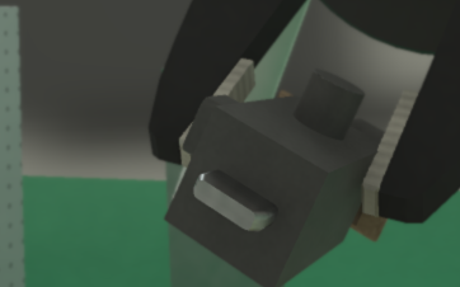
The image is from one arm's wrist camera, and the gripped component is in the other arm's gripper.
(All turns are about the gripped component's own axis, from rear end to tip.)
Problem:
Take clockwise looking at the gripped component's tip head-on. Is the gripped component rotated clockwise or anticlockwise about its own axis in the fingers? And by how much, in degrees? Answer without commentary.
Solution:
Clockwise, 17 degrees
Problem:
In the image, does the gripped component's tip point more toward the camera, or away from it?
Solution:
Toward
